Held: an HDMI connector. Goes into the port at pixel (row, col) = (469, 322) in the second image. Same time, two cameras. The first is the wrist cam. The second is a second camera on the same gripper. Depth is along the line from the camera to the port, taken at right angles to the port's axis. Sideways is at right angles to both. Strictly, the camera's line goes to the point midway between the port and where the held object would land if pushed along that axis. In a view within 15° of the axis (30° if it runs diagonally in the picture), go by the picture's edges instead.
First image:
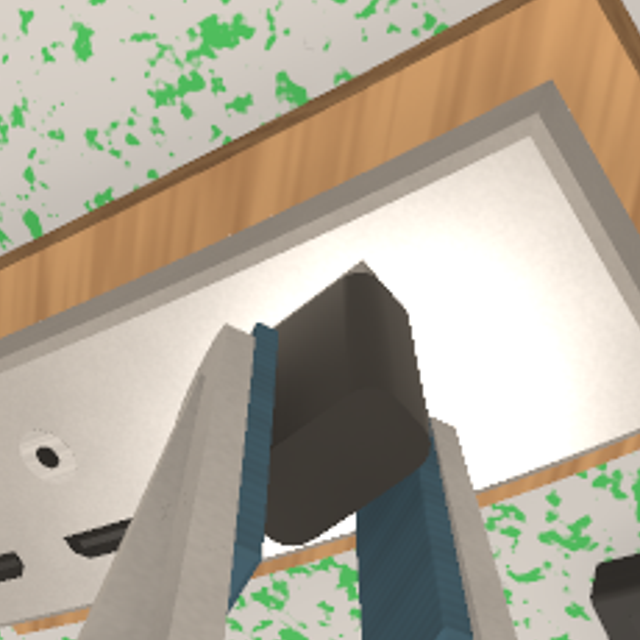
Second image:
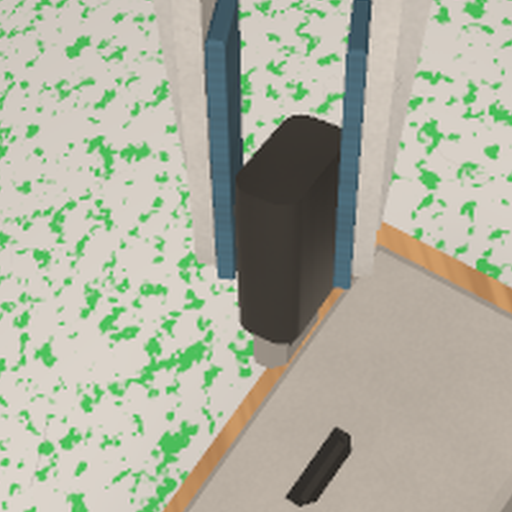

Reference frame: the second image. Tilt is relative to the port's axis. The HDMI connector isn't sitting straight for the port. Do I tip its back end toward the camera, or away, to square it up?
Toward

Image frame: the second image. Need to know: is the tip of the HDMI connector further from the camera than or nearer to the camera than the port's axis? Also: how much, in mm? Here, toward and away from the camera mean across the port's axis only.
Further, 14.7 mm

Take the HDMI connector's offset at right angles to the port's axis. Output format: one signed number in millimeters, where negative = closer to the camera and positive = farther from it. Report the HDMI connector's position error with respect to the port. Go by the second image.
14.7

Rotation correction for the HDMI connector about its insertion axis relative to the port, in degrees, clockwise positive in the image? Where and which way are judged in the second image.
+9

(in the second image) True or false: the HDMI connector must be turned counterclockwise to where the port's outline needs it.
False
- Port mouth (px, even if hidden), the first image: (327, 353)
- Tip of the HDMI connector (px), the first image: (326, 310)
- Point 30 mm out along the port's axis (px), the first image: (247, 479)
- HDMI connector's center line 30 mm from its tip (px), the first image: (329, 431)
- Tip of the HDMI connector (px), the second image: (290, 336)
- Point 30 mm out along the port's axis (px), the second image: (275, 397)
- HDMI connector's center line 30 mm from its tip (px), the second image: (291, 197)
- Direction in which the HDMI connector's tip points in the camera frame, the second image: [-0.06, 0.55, 0.83]
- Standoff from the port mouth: 16.4 mm
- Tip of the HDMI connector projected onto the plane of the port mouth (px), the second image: (313, 379)
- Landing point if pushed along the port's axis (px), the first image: (364, 252)

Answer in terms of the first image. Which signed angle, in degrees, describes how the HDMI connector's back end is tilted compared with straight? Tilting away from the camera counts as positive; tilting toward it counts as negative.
-14°
